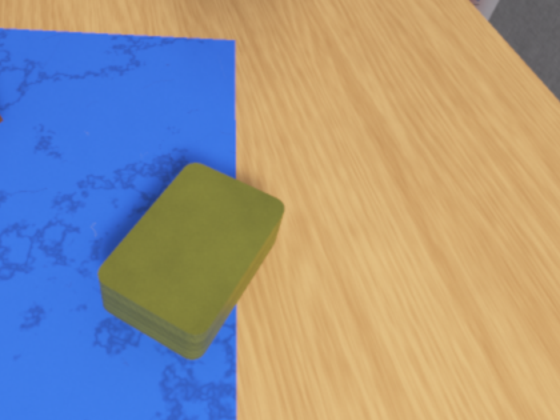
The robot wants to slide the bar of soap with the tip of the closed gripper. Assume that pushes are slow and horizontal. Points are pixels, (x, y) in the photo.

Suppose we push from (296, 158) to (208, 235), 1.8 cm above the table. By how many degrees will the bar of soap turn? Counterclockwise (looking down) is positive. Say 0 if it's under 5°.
0
